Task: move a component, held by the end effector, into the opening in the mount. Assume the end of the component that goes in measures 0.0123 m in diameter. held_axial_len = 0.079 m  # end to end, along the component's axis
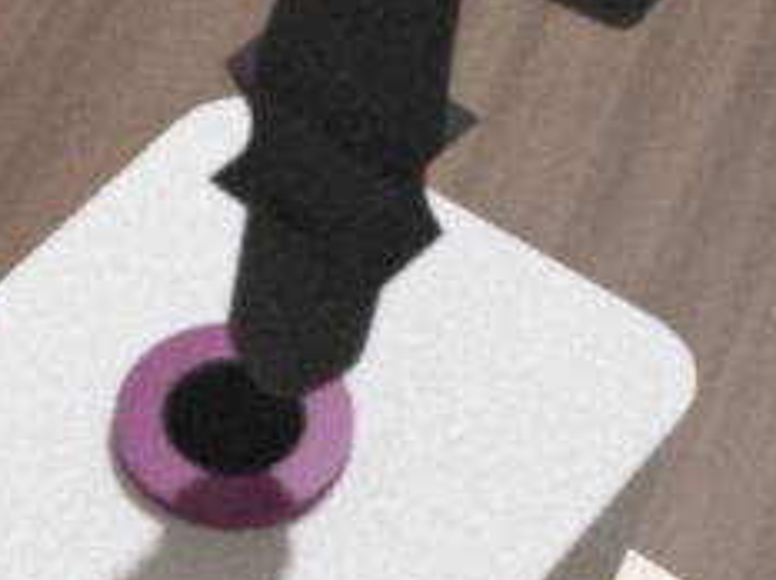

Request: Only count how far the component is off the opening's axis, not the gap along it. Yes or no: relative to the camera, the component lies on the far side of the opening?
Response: No

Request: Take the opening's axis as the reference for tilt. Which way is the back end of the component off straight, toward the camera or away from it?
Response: Toward the camera, by 2°.

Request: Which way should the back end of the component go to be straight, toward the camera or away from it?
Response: Away from the camera, by 2°.

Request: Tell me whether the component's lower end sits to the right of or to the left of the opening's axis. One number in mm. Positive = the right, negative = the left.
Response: 4.5

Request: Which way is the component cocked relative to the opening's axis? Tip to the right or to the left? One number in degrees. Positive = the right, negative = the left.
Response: -4

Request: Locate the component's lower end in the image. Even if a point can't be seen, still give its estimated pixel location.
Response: (288, 368)

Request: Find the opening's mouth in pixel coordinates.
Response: (233, 415)

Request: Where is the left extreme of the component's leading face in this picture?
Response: (251, 364)

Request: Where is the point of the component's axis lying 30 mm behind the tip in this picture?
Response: (342, 128)

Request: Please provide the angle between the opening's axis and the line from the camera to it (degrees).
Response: 37°

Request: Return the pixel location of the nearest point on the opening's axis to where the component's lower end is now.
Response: (239, 341)

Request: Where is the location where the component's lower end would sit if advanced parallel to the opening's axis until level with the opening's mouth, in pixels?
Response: (279, 442)

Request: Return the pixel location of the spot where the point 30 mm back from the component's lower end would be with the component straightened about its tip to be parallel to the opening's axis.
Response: (316, 116)
